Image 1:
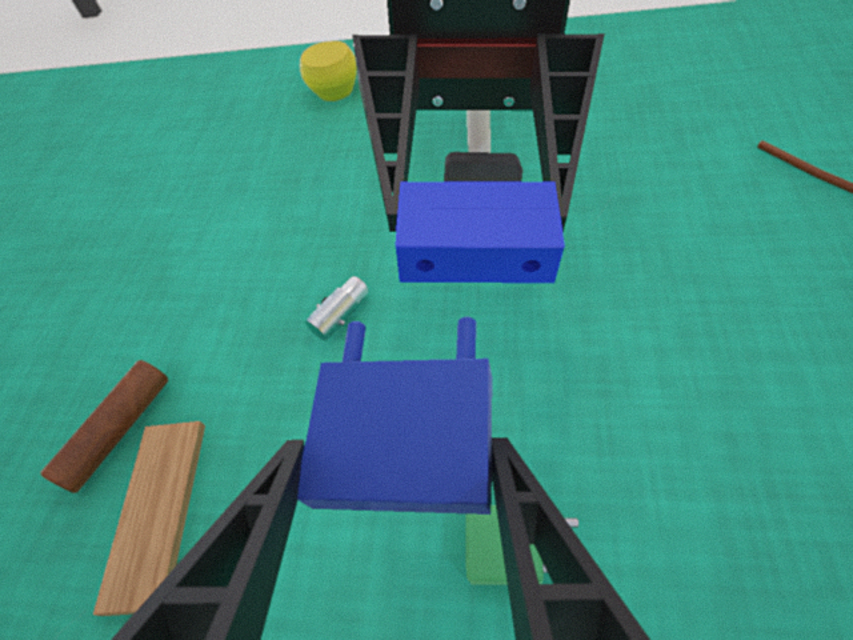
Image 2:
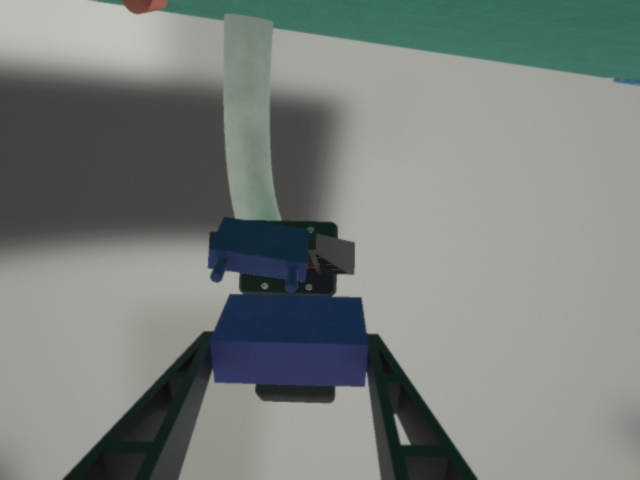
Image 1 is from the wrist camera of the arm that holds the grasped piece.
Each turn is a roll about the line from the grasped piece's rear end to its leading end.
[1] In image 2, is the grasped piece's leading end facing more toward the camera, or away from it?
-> Toward
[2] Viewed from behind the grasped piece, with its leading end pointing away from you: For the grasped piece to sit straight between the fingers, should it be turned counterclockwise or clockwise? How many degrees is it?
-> Clockwise, 10°
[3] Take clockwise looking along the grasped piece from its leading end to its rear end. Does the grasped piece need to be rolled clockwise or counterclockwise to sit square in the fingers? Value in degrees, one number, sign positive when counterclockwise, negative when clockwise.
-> 10
